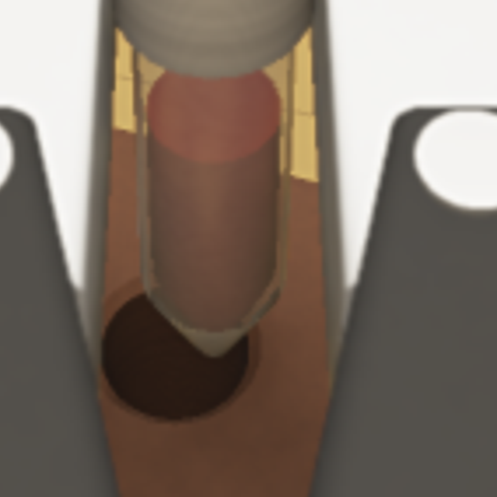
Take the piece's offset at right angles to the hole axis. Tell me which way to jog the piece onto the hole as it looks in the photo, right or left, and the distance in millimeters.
Left, 2.4 millimeters
